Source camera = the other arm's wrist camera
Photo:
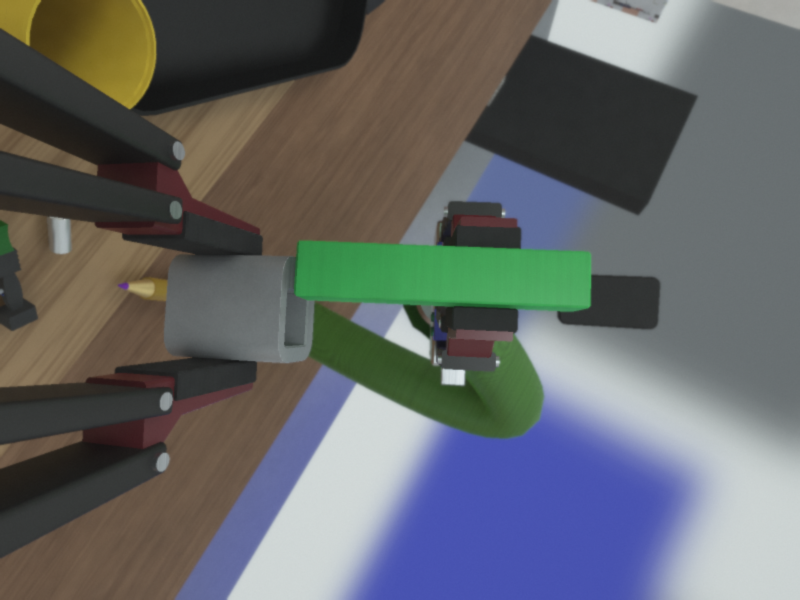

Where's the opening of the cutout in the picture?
[297, 318]

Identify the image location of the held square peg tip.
[301, 271]

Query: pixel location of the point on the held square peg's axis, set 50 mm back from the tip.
[452, 277]

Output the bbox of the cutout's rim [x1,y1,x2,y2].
[284, 289, 308, 346]

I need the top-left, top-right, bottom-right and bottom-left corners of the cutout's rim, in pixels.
[288, 289], [308, 294], [305, 345], [284, 346]

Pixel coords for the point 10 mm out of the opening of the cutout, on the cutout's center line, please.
[325, 320]

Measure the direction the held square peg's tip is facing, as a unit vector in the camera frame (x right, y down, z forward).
[-1.00, -0.04, 0.04]

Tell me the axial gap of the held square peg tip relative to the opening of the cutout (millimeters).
1 mm

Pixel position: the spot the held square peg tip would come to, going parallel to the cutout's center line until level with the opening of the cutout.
[297, 271]

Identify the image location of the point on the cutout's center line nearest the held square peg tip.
[301, 318]

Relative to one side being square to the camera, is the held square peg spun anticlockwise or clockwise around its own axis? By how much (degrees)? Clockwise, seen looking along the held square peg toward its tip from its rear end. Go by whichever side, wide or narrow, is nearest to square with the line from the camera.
Clockwise, 7.8 degrees

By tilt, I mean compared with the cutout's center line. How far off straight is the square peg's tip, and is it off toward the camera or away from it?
8.4°, toward the camera

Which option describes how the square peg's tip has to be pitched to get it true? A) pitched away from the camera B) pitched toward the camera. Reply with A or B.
A

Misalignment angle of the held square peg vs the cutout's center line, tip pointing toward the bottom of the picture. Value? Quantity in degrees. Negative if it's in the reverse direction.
-0.5
